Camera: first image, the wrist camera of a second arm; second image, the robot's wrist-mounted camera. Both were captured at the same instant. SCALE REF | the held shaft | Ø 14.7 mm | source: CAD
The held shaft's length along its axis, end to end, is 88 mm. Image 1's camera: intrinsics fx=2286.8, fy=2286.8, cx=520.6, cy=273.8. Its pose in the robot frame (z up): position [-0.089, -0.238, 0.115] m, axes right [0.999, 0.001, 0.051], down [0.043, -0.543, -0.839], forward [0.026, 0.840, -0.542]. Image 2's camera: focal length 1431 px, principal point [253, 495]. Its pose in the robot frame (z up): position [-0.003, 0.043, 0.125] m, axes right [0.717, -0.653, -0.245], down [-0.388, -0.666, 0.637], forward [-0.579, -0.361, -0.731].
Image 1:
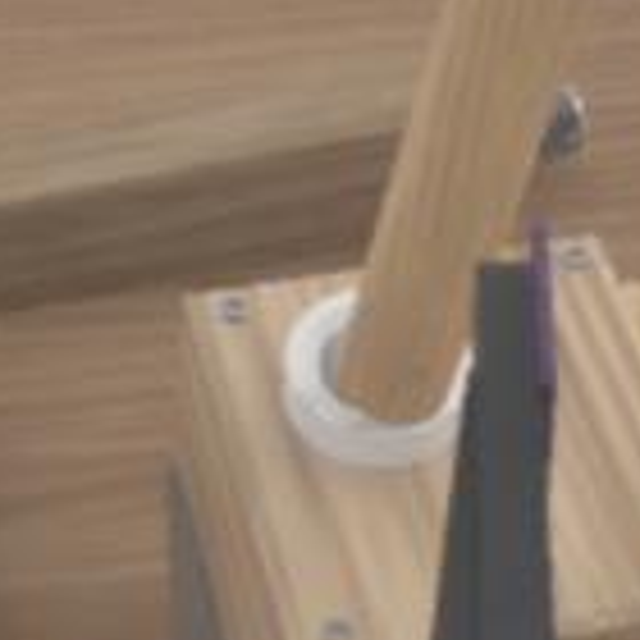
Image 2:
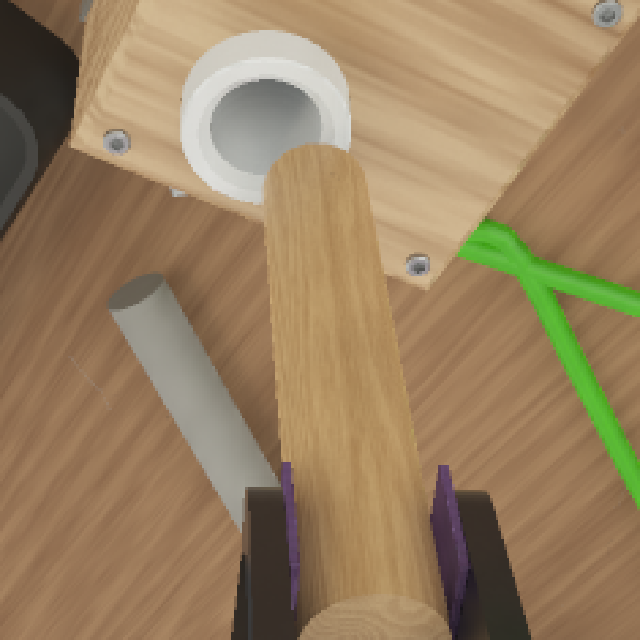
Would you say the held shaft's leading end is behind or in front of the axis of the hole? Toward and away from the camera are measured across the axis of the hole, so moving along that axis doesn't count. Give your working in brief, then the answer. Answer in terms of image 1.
Image 1: tip at [391, 380], hole at [379, 358]
Image 2: tip at [314, 191], hole at [266, 135]
Let g be the gap along the axis, d the offset away from image 1's camera, and s the offset to the right in image 1
s ≈ 1.9 mm
In image 1 it looks -2.5 mm out along the axis: 0.64 g + 0.77 d = -2.5
In image 2 it looks 7.7 mm out along the axis: 0.57 g - 0.65 d - 0.51 s = 7.7
Solving: g = 5.9 mm, d = -8.2 mm
Answer: In front
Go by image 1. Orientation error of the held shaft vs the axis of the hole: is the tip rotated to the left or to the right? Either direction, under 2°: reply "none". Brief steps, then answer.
Tip at [391, 380]
50 mm back along its center line: [494, 73]
If it were straight, that would be at [439, 92]
The difference has a component of 51.3 px to the right
At about 9.2 px/mm, that's 51.3 / 9.2 = 5.6 mm
Its rear end leans asin(5.6 / 50) = 6° that way, so its tip points to the left
Answer: Left
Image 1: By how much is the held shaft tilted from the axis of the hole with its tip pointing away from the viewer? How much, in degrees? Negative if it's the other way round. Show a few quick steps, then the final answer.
If it were straight, the held shaft would be seen about 39° from end-on
It's seen about 45° from end-on
Its rear end leans 45 - 39 = 6° away from the viewer, so its tip points toward the viewer
Answer: -6
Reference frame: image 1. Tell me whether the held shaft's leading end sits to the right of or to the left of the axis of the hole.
Right
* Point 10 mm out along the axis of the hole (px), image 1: [387, 308]
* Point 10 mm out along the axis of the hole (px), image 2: [267, 179]
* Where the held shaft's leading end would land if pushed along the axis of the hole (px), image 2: [313, 165]
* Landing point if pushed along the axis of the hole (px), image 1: [386, 410]
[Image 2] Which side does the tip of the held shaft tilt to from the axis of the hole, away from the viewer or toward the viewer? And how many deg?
Away, 8°
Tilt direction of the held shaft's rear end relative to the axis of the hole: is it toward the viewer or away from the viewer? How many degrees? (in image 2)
Toward, 8°
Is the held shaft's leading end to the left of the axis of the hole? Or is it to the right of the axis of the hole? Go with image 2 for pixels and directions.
Right
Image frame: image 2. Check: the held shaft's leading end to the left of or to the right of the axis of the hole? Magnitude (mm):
Right, 6.5 mm
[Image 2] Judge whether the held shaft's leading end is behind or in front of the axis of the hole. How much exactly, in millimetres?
Behind, 5.4 mm
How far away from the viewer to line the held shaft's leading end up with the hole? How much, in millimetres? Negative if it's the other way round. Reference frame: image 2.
-5.4
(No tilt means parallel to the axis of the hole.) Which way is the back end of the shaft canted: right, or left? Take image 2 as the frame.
It's canted right.
